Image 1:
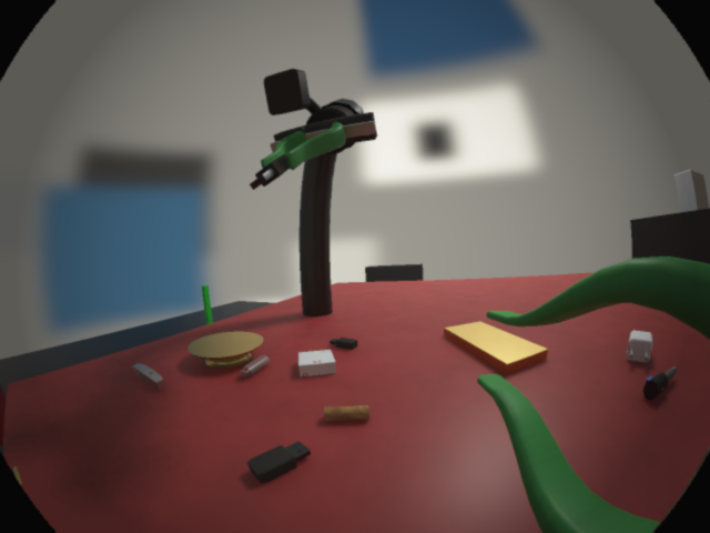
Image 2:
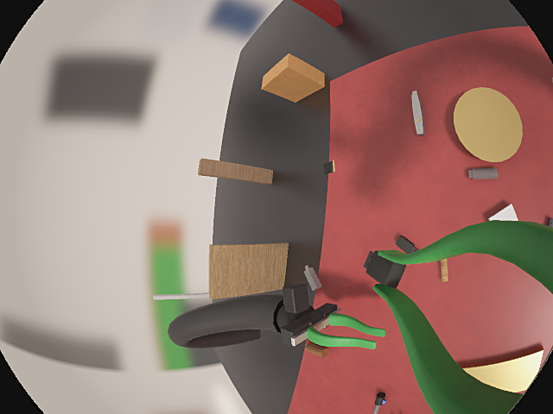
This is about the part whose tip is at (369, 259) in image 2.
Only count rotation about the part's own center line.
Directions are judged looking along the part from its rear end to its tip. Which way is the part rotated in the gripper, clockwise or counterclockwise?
clockwise

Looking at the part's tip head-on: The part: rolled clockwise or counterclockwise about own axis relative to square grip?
counterclockwise

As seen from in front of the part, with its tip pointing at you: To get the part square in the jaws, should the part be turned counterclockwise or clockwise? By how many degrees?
19° clockwise

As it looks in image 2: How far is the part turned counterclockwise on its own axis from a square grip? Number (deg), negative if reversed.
-19
